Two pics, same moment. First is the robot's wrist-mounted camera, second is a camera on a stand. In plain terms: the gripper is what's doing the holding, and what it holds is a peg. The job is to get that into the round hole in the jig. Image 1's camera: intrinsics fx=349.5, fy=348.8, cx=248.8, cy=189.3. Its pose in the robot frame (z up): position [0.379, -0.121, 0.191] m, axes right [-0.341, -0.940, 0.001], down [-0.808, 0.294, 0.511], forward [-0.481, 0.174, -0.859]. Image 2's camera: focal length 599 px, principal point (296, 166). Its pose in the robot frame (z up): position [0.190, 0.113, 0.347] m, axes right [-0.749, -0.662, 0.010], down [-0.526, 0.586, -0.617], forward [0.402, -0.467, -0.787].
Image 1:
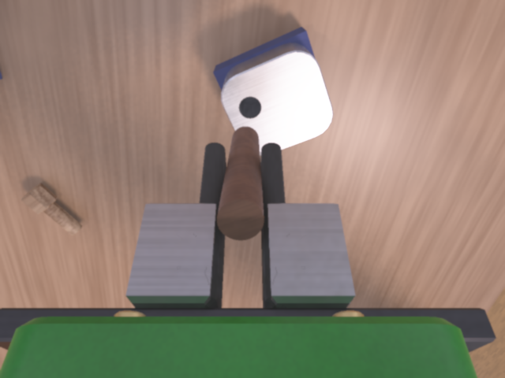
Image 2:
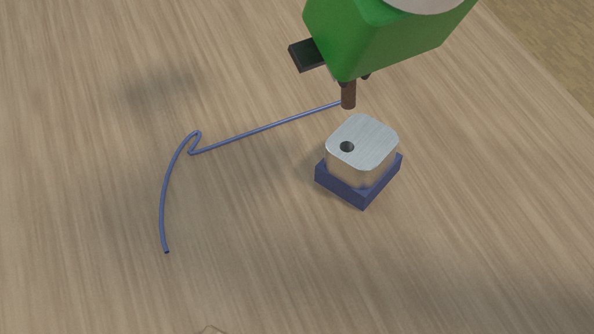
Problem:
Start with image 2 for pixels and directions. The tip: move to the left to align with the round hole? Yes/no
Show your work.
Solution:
Tip at (348, 104), round hole at (346, 146)
Gap along the axis ≈ 39.7 mm
Pushed straight in, it lands at (343, 146)
Its miss has a component of 3.3 px to the left
Scale that way ≈ 1.49 px/mm
Offset = 3.3 / 1.49 = 2.2 mm
=> no
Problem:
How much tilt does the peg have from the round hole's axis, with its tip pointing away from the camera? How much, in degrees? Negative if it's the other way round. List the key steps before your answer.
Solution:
If it were straight, the peg would be seen about 44° from end-on
It's seen about 49° from end-on
Its tail end leans 49 - 44 = 5° further from the camera, so its tip points nearer to the camera
=> -5
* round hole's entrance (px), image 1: (250, 107)
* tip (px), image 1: (245, 139)
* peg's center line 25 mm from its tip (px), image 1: (243, 164)
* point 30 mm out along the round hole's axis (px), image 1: (250, 132)
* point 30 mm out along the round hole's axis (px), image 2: (350, 116)
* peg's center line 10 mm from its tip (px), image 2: (348, 92)
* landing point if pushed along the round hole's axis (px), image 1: (246, 104)
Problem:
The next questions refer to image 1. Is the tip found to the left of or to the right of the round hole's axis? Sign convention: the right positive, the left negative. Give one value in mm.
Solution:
-1.7
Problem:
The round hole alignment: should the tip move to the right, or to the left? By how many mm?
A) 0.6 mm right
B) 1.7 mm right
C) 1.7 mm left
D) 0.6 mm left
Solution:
B
